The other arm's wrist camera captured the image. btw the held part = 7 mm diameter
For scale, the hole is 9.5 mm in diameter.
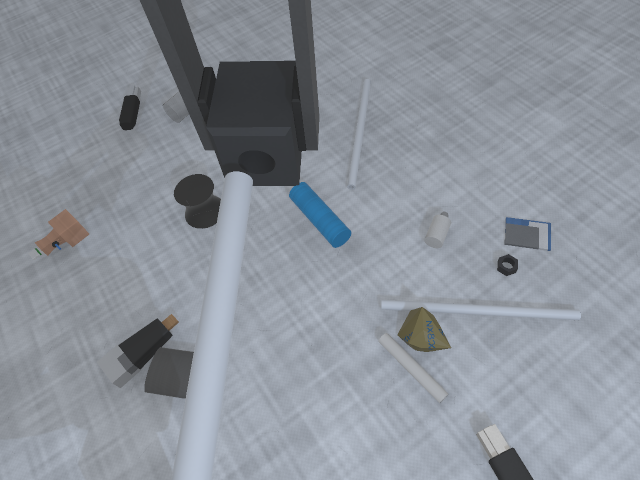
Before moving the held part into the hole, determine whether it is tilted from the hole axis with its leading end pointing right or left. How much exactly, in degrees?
0 degrees

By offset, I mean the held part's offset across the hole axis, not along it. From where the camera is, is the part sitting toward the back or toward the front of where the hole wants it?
back

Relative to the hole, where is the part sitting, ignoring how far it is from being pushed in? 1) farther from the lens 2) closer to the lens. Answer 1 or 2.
1

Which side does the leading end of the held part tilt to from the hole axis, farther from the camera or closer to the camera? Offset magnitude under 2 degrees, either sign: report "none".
none
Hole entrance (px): (256, 162)
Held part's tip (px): (238, 180)
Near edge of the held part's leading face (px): (239, 171)
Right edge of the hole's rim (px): (275, 165)
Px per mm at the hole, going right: 4.0
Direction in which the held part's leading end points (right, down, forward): [0.04, -0.86, 0.50]
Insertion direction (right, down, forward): [0.04, -0.87, 0.50]
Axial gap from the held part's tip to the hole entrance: 5 mm
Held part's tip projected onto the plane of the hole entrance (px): (241, 163)
